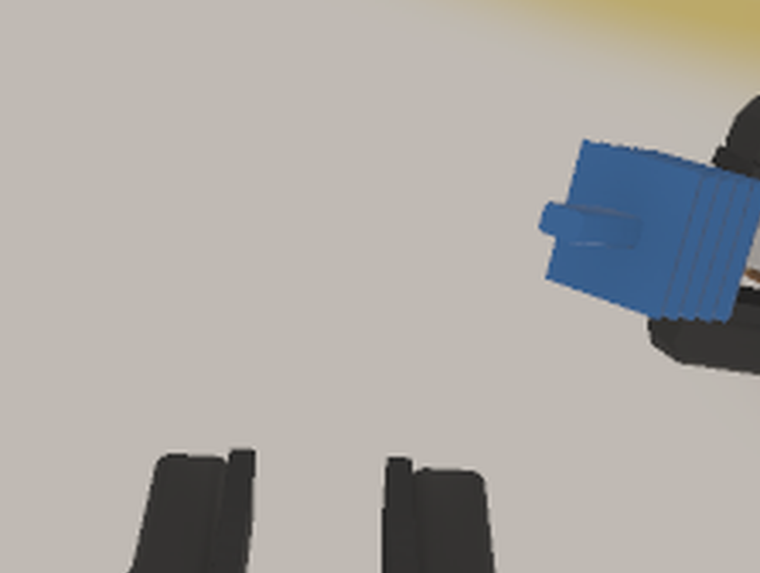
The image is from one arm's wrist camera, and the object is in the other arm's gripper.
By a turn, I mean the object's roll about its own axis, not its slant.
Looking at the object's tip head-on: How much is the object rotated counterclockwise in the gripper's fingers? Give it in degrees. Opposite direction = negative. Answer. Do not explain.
8
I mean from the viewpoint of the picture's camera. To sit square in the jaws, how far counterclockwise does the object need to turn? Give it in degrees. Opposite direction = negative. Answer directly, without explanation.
-8
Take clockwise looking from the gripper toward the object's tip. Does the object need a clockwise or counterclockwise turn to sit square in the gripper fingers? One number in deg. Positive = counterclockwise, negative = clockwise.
8
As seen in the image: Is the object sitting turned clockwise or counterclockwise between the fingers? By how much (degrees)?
8° counterclockwise
